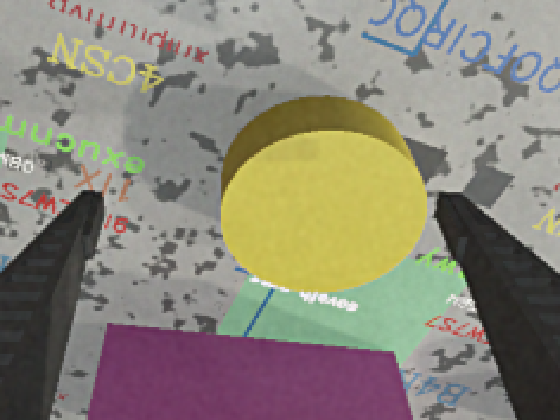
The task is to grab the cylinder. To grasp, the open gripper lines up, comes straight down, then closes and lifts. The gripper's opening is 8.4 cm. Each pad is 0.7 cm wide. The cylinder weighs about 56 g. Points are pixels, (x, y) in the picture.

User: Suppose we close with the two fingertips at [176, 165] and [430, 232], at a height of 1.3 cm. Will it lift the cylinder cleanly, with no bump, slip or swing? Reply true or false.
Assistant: true
